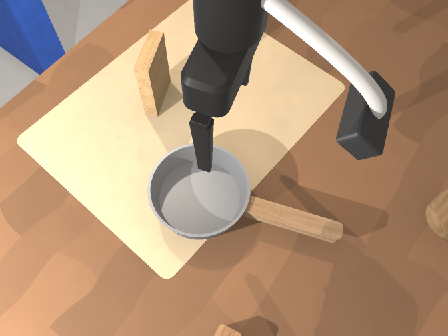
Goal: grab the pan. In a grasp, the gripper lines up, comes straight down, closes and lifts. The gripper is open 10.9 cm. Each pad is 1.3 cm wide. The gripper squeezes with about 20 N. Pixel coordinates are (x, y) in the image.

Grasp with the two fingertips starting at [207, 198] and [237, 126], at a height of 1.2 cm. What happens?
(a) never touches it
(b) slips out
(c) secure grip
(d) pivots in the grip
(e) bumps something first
d
